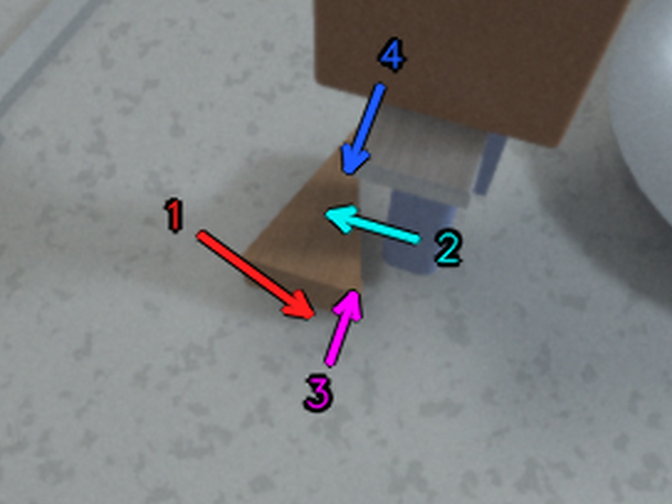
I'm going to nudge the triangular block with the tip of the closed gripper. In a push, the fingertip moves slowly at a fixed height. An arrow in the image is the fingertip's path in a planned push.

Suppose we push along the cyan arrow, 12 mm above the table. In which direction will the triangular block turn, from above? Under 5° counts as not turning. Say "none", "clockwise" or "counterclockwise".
counterclockwise

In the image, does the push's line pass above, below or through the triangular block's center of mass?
Above it

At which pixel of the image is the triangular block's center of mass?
(320, 237)

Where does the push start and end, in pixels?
From (416, 239) to (330, 214)
